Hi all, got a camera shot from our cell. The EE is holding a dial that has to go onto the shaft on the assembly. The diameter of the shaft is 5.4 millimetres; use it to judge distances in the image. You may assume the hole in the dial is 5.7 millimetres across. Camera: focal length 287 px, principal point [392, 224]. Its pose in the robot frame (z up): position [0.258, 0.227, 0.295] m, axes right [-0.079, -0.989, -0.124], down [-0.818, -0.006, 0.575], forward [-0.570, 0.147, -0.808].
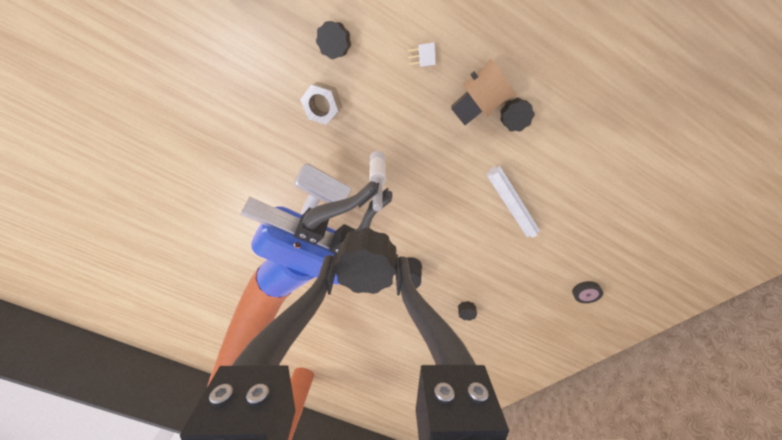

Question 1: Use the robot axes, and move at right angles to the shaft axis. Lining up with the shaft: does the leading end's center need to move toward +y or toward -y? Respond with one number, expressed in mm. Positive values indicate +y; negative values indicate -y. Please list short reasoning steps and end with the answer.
Move to the right ≈ 4.5 mm, along [-0.13, -0.98, -0.17]
Move further from the camera ≈ -0.1 mm, along [-0.98, 0.15, -0.13]
y: 4.5 × -0.98 + -0.1 × 0.15 = -4.4 mm
Final answer: -4.4
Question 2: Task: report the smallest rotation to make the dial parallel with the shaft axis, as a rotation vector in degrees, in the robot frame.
[4, -7, -1]
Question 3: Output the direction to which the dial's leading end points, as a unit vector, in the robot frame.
[0.02, 0.08, -1.00]
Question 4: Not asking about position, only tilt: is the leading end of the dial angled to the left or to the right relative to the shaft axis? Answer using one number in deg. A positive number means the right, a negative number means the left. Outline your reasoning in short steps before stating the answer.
Leading end at [368, 250]
10 mm back along its center line: [365, 265]
If it were straight, that would be at [367, 267]
The difference has a component of 1.8 px to the left
At about 2.22 px/mm, that's 1.8 / 2.22 = 0.8 mm
Its rear end leans asin(0.8 / 10) = 5° that way, so its leading end points to the right
Final answer: 5
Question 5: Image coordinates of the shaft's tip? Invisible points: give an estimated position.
[377, 208]
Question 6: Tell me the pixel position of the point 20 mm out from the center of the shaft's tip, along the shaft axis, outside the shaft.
[377, 233]
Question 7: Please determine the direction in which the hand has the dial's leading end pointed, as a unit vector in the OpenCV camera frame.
[0.04, -0.59, 0.81]
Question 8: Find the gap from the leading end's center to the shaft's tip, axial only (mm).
31.2 mm
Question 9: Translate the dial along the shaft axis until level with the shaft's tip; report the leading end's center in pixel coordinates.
[369, 208]
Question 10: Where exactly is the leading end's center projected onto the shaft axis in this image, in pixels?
[377, 250]
